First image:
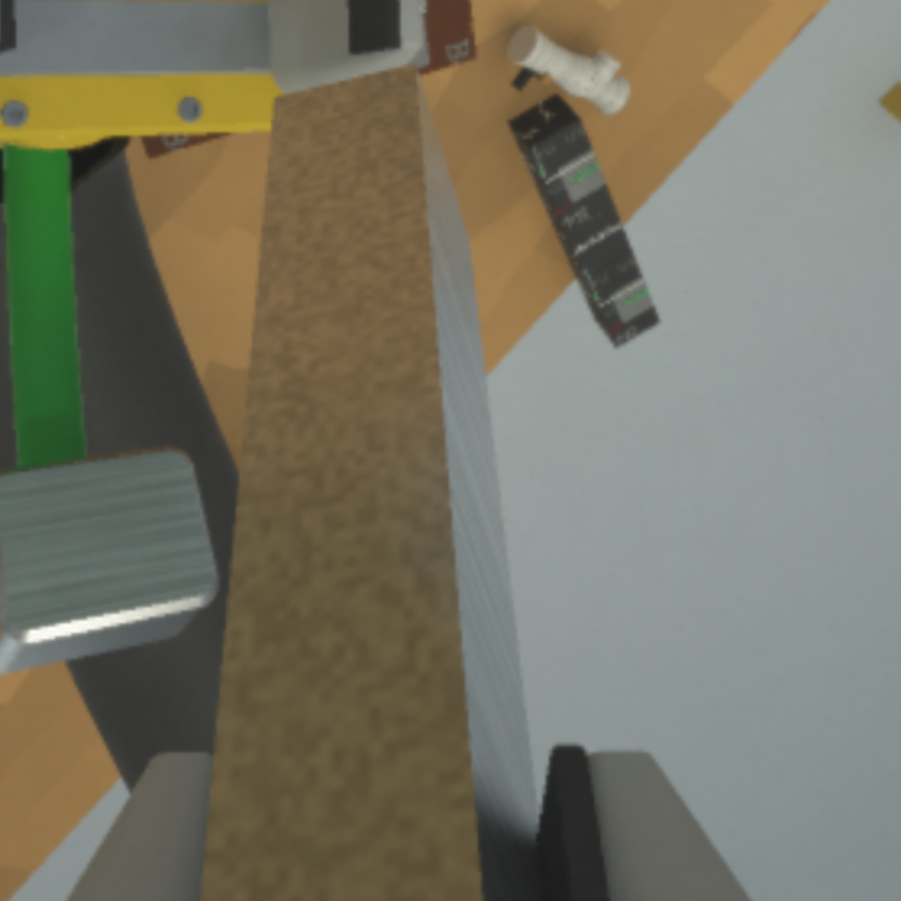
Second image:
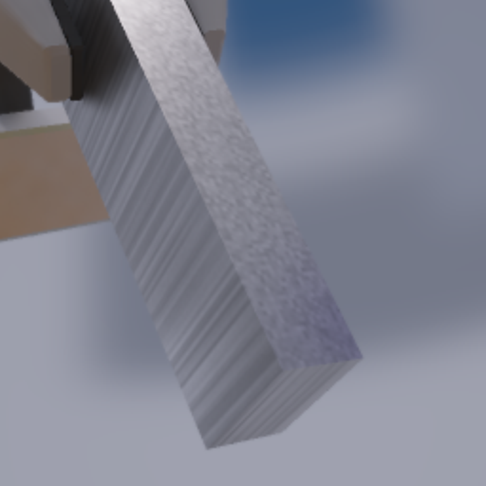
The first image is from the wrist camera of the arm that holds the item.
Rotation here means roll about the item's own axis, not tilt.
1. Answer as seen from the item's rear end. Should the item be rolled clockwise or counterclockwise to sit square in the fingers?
Clockwise
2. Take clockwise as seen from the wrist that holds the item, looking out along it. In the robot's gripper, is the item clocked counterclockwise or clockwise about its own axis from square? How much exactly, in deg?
Counterclockwise, 16°
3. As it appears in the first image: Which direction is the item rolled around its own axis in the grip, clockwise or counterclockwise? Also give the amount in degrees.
Counterclockwise, 16°
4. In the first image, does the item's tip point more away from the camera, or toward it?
Away
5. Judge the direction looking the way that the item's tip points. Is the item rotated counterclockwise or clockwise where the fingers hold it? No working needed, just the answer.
Counterclockwise
